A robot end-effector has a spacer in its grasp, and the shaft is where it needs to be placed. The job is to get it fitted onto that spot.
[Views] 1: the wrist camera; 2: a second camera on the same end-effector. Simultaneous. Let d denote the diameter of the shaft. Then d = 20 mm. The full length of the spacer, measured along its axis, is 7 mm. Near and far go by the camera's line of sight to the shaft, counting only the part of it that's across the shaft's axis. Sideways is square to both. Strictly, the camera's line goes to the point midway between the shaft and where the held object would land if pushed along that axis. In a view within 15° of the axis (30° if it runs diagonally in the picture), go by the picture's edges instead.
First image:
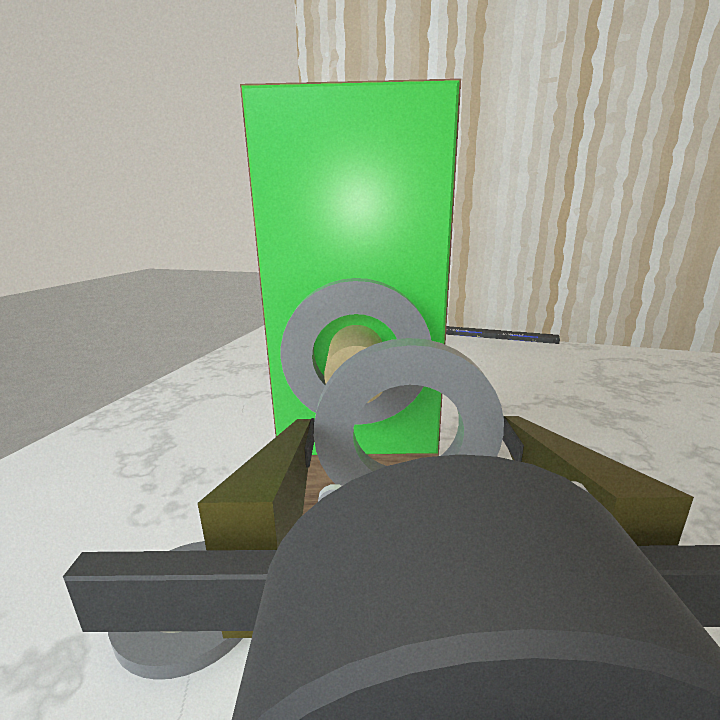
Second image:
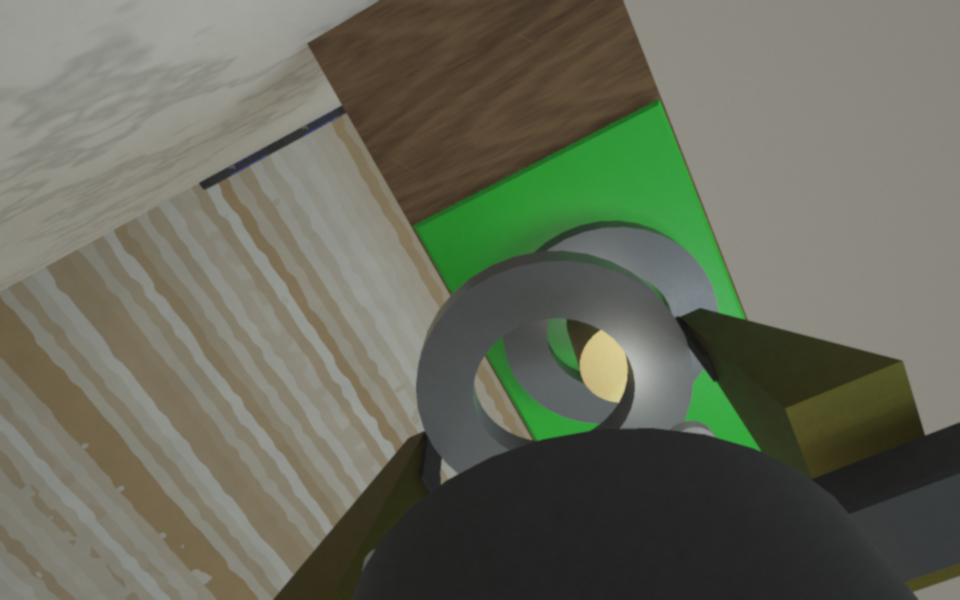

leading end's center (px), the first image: (405, 423)
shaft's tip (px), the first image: (356, 376)
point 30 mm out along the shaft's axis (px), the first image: (355, 422)
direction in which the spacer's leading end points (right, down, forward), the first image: [0.01, -0.36, 0.93]
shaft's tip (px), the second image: (624, 363)
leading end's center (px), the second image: (550, 376)
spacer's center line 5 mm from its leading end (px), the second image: (553, 388)
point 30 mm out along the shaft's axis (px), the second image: (661, 441)
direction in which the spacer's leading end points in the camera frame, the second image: [0.01, -0.36, 0.93]
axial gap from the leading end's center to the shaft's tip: 11.6 mm
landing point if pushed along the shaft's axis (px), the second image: (545, 351)
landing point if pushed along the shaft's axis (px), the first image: (402, 406)

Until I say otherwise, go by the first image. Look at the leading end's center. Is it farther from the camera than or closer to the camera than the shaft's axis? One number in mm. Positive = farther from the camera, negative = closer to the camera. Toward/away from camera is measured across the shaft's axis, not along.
12.1

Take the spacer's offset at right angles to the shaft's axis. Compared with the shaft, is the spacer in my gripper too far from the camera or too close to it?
It's too far from the camera.

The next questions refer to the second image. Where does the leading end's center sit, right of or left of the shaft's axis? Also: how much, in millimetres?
left, 15.7 mm

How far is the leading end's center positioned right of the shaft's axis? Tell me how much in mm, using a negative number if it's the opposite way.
-15.7
